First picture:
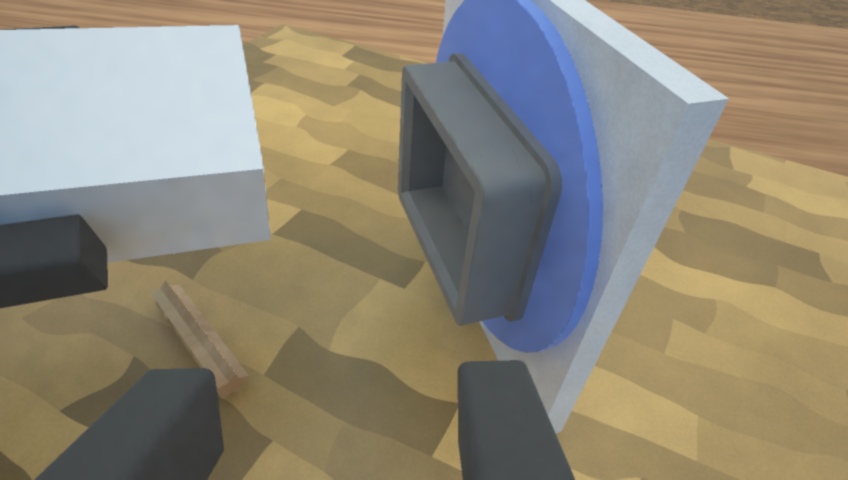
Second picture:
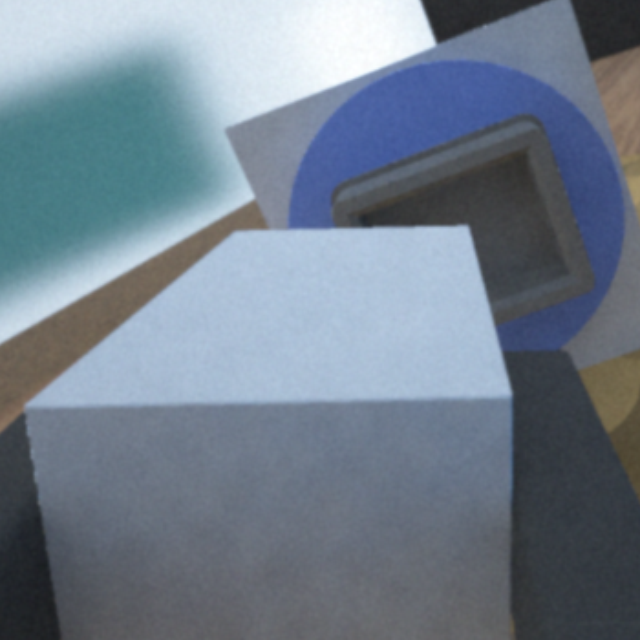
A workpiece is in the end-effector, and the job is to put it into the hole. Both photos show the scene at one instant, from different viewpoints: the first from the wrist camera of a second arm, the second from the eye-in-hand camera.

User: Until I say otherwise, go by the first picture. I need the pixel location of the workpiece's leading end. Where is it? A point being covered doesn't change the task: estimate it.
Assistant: [255, 136]

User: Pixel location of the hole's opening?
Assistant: [429, 192]

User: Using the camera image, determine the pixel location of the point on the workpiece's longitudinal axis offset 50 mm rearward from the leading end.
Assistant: [37, 154]

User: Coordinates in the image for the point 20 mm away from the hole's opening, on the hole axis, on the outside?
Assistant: [357, 203]

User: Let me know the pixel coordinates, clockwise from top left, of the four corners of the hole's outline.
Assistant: [407, 91], [470, 193], [453, 299], [402, 192]

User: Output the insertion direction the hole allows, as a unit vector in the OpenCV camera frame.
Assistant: [0.95, -0.17, 0.27]

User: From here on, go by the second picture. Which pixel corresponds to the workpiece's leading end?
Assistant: [355, 310]

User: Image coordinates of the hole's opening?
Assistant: [465, 248]

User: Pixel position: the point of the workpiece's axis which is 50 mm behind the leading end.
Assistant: [311, 454]

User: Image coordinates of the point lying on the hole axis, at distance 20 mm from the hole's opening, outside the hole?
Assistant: [471, 274]

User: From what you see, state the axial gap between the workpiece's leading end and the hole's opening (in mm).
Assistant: 42.3 mm

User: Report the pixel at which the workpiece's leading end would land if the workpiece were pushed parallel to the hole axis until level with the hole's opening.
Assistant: [372, 246]

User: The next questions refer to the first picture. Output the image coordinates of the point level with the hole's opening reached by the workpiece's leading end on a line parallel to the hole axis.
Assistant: [406, 119]

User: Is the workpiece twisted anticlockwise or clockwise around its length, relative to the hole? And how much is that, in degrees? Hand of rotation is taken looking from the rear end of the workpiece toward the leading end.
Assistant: Clockwise, 20°

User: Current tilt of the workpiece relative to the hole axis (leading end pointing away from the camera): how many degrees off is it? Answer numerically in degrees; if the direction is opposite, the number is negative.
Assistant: 2

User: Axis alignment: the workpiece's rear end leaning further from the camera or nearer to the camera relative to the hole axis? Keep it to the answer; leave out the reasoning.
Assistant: Nearer

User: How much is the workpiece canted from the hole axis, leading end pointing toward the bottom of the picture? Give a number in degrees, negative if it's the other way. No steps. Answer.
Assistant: 2

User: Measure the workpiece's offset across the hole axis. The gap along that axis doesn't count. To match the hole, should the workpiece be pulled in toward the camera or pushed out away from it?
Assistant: Pulled in

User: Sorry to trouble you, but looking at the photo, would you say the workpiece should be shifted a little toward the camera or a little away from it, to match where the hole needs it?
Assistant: toward
